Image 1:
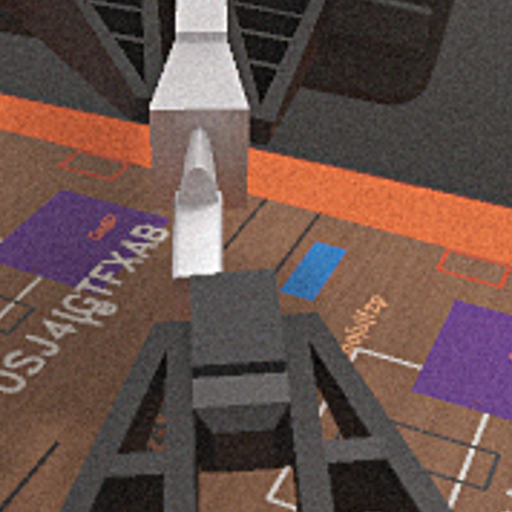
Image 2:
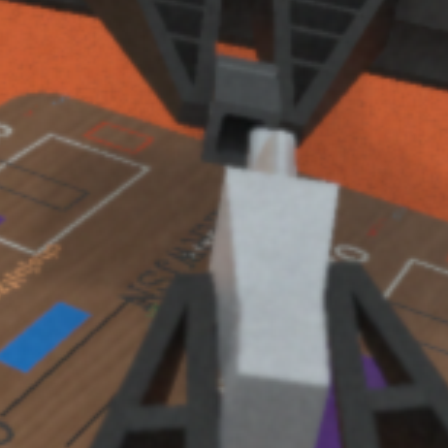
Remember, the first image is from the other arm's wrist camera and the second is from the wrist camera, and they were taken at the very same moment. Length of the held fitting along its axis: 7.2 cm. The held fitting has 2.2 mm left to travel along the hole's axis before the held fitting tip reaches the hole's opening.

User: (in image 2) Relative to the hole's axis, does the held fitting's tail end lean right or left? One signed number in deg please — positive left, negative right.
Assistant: +1.3
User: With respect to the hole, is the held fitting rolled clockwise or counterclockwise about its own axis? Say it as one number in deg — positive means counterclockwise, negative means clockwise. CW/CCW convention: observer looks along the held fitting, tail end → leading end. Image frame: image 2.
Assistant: +3.3
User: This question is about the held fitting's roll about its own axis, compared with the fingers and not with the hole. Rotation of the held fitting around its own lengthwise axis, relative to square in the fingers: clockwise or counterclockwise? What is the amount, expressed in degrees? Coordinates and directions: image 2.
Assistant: 13.8° clockwise
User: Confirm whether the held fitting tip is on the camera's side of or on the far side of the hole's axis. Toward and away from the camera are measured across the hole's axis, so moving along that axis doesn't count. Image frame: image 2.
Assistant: Far side
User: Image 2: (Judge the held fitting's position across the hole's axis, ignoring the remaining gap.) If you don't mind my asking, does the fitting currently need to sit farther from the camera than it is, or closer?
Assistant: closer
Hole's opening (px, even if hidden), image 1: [234, 304]
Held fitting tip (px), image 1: [197, 295]
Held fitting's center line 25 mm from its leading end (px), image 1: [199, 178]
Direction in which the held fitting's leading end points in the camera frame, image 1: [0.02, 0.63, -0.78]
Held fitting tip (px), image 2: [270, 150]
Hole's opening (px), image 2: [240, 137]
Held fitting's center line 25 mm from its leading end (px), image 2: [270, 223]
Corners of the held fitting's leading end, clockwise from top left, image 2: [252, 127], [295, 133], [288, 173], [245, 166]
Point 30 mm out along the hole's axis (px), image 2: [241, 228]
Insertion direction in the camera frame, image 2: [0.00, -0.44, 0.90]
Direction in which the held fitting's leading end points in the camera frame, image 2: [0.03, -0.42, 0.91]
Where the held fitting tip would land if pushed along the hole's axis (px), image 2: [270, 144]
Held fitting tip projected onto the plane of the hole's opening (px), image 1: [197, 307]
